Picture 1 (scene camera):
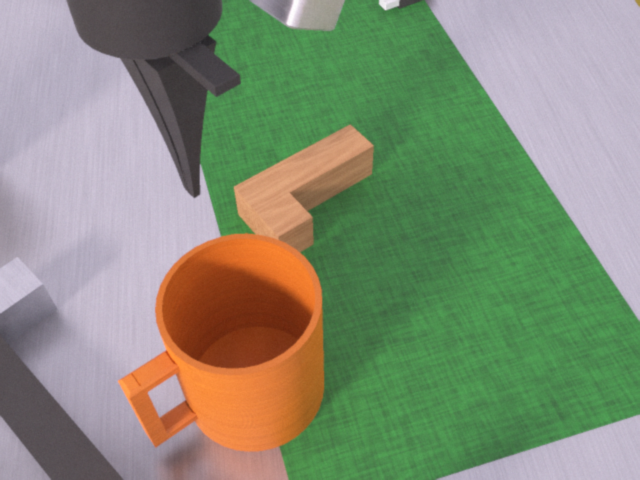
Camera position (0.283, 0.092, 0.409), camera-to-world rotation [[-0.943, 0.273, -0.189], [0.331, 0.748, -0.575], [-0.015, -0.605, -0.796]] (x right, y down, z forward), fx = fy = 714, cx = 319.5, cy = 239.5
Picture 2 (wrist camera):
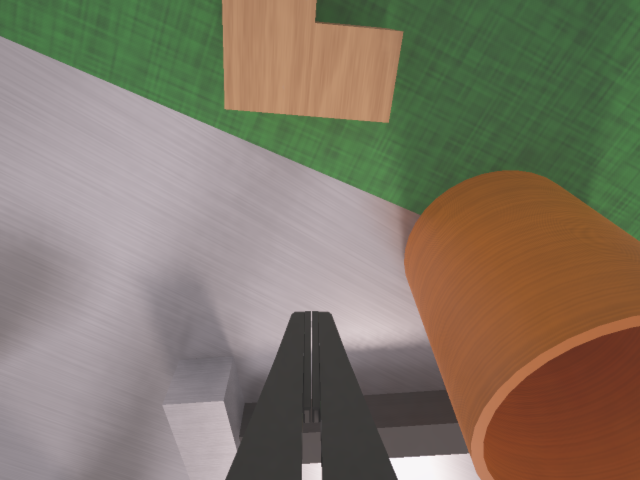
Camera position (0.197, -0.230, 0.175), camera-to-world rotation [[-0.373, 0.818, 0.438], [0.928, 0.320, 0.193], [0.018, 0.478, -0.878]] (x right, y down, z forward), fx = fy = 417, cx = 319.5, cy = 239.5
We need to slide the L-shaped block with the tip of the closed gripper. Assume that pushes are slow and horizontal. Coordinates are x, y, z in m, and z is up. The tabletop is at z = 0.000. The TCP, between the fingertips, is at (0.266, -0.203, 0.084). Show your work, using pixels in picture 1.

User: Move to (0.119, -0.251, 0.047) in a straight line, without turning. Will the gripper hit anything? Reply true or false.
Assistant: Path of the gripper's tip: (192, 192) to (383, 126)
Height above the table: 0.084 m to 0.047 m
Nothing is in the way.
Answer: false
